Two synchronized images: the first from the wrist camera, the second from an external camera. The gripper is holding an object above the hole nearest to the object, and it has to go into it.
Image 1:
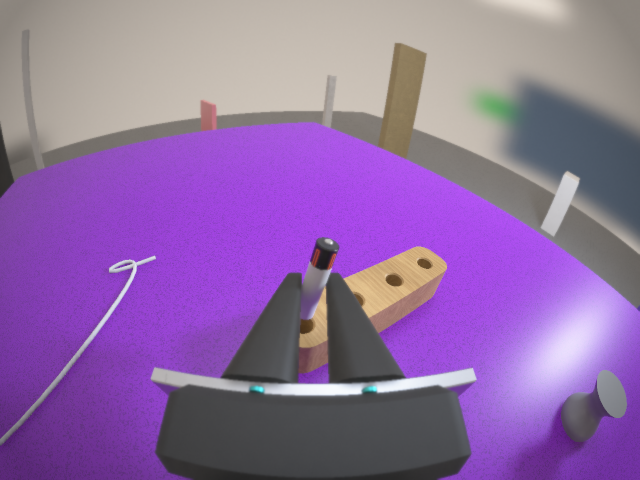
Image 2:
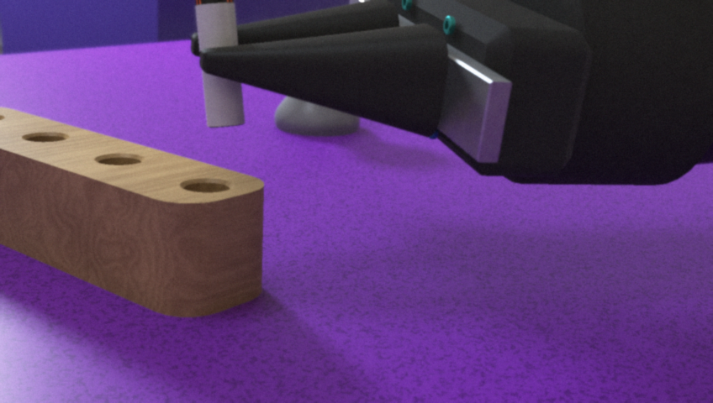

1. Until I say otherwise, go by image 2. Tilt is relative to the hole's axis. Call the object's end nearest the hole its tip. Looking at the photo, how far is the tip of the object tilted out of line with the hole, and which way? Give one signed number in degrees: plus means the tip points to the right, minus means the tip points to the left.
6°

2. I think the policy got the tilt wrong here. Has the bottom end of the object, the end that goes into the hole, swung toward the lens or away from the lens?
toward

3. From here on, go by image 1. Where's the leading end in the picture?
(303, 312)

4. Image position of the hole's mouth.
(302, 323)

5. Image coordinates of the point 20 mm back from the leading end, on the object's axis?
(313, 284)

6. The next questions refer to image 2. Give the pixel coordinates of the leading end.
(226, 125)

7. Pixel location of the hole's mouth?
(206, 185)

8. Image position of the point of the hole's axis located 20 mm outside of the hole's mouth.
(207, 115)

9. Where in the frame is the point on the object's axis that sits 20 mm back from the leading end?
(219, 53)

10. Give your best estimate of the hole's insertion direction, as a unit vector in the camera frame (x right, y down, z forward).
[-0.05, 0.96, 0.28]

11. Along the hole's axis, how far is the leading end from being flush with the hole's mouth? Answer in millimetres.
17 mm

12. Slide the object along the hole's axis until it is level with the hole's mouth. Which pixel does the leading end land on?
(225, 184)

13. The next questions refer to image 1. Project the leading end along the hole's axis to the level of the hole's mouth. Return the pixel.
(301, 331)

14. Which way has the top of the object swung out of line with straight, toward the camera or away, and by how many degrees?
Away from the camera, 5°

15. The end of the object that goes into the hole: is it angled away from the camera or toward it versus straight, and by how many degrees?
Toward the camera, 5°
